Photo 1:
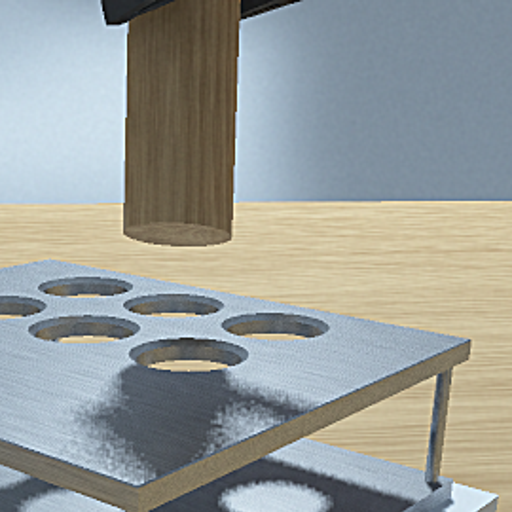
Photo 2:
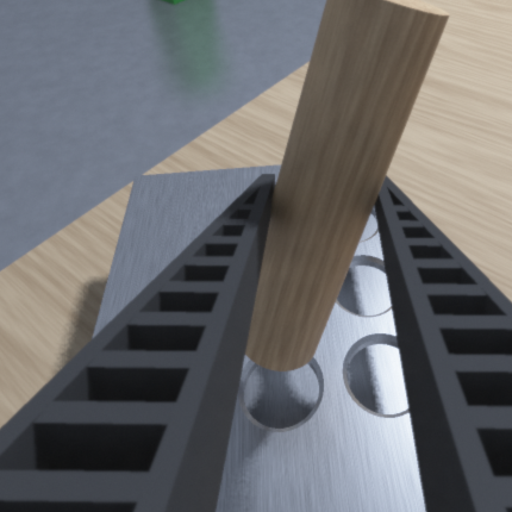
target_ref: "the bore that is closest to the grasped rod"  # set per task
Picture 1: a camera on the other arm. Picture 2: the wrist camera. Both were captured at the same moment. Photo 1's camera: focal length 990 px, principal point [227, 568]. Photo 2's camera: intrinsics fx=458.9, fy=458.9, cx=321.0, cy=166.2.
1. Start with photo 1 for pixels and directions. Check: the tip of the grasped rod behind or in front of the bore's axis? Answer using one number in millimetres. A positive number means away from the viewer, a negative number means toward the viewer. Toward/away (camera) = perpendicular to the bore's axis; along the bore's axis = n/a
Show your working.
Photo 1: lower end at [177, 235], bore at [188, 353]
Photo 2: lower end at [277, 335], bore at [281, 385]
Let g be the gap along the axis, d the offset away from photo 1's camera, and s the offset to the right in photo 1
s ≈ -3.1 mm
In photo 1 it looks 33.6 mm out along the axis: 0.96 g + 0.27 d = 33.6
In photo 2 it looks 1.1 mm across the axis (right is positive): 0.81 d + 0.59 s = 1.1
Solving: g = 34.0 mm, d = 3.6 mm
=> 3.6

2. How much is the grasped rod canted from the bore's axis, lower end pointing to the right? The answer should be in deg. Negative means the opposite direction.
-2

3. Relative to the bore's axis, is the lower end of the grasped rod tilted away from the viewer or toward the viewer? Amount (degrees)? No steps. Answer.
21° toward
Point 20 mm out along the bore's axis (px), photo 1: [188, 286]
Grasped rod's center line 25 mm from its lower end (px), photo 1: [180, 145]
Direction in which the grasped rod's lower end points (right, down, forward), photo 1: [-0.04, 0.99, 0.12]
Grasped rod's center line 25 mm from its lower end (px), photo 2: [293, 287]
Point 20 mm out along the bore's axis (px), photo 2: [278, 363]
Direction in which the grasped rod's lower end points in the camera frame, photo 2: [-0.27, 0.85, 0.45]
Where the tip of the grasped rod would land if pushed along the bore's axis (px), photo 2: [282, 373]
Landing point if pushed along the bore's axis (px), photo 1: [178, 350]

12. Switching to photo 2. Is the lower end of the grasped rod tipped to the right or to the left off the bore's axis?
Left
